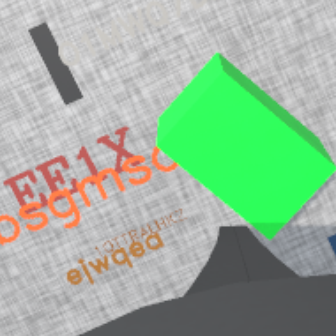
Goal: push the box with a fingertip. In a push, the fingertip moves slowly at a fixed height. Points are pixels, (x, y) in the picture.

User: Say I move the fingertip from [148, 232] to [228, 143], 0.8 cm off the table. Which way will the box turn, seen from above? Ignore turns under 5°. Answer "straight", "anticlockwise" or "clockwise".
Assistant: straight
